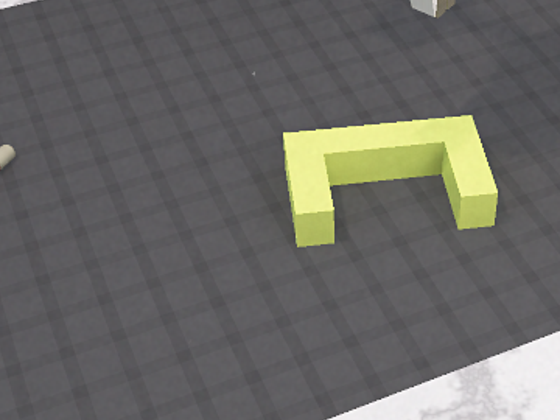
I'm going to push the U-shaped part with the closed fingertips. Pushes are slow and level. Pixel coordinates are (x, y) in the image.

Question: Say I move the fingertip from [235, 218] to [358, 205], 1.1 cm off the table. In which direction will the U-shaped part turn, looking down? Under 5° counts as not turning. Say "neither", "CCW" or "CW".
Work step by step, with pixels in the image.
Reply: In the image, it goes mostly right.
The center of mass is at [385, 169].
The push's line passes below the center of mass.
Pushing right, below the center of mass, turns it counterclockwise.
Answer: CCW
